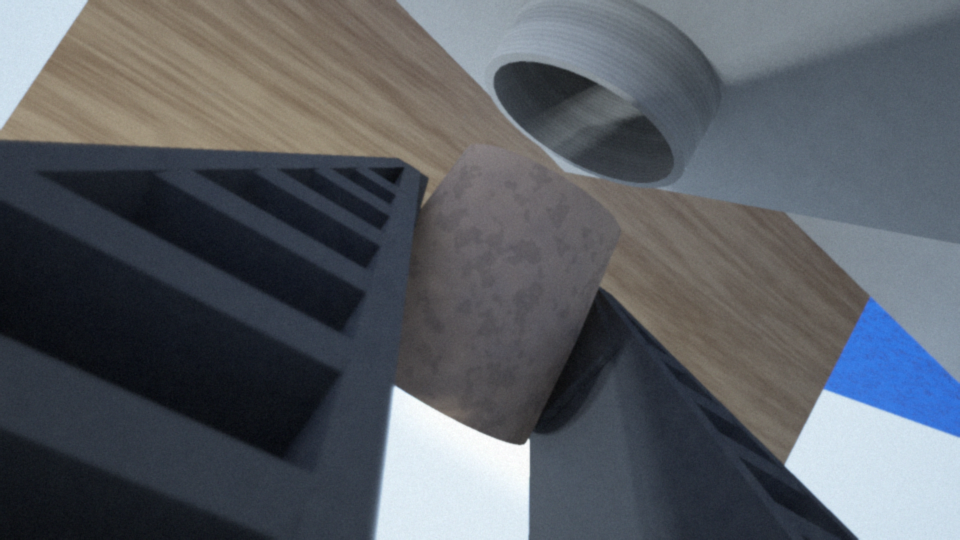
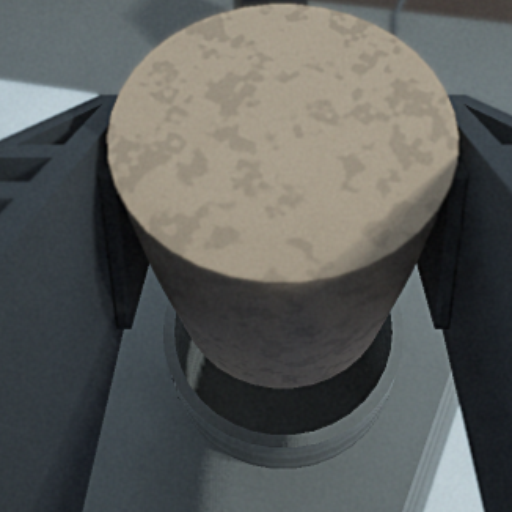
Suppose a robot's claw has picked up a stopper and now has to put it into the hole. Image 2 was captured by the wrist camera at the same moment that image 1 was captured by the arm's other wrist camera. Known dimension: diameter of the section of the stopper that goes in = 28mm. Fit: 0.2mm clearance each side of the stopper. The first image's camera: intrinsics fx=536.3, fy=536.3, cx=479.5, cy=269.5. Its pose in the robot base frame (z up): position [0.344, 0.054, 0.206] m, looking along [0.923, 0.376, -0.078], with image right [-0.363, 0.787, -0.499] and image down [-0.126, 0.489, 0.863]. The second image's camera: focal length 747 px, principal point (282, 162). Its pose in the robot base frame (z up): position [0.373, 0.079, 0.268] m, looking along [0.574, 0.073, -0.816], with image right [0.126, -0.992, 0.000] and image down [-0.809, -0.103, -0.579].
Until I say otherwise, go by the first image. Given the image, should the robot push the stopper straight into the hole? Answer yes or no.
Yes. It's lined up and straight, so push it straight in.
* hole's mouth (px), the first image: (579, 128)
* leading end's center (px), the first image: (541, 194)
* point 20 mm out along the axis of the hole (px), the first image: (510, 248)
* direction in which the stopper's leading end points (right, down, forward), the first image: [0.50, -0.86, 0.08]
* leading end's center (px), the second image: (282, 285)
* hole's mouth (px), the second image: (283, 323)
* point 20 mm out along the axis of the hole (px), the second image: (283, 249)
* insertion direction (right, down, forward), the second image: [0.00, 0.58, 0.82]
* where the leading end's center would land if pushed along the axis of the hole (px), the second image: (283, 323)
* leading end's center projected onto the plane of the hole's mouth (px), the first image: (579, 128)
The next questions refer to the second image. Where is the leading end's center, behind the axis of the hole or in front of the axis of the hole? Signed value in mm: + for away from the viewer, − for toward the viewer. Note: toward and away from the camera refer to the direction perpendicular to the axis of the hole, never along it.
0.0
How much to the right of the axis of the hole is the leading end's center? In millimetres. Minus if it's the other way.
0.0
